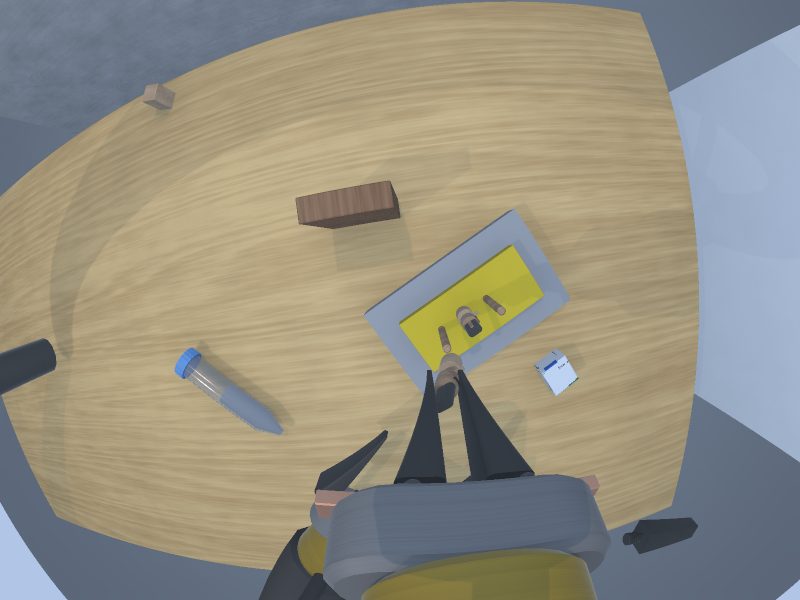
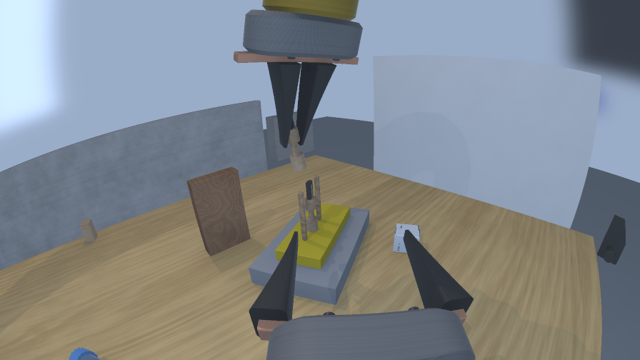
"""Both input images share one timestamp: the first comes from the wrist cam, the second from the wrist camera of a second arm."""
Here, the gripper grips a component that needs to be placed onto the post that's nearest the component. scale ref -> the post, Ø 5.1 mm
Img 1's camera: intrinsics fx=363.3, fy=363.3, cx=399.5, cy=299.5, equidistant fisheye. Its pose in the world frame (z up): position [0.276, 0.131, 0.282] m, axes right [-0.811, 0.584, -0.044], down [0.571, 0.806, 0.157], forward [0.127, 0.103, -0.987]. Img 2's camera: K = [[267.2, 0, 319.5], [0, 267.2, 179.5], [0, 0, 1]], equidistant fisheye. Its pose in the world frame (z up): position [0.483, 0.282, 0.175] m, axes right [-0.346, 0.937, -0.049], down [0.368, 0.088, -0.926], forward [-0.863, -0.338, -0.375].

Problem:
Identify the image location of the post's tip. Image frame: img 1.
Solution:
[447, 349]
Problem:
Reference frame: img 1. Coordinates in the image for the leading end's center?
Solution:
[451, 363]
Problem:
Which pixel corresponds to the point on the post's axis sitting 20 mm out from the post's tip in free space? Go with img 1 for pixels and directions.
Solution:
[450, 360]
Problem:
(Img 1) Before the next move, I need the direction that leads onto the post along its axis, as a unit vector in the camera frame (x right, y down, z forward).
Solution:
[0.04, -0.16, 0.99]
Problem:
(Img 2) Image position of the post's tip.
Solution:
[300, 191]
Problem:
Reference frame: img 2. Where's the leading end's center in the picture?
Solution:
[299, 168]
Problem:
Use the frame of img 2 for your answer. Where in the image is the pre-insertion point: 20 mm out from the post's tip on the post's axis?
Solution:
[298, 169]
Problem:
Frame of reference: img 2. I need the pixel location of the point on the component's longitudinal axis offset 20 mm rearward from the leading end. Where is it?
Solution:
[294, 146]
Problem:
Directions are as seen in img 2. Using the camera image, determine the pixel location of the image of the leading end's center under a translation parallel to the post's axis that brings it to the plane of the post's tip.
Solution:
[301, 192]
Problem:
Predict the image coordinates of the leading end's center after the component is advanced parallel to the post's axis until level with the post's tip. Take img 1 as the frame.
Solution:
[448, 351]
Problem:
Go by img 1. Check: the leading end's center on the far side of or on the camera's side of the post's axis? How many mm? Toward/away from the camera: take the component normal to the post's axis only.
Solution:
1 mm to the far side
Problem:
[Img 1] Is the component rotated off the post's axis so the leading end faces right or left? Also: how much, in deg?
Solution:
8.7 deg right
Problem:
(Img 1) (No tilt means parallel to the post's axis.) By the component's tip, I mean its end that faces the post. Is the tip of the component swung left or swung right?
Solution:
It's swung right.
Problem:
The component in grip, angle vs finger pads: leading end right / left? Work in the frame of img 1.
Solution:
Right
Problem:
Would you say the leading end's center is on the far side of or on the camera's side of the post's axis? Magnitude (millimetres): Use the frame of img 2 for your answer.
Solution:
1 mm to the camera's side
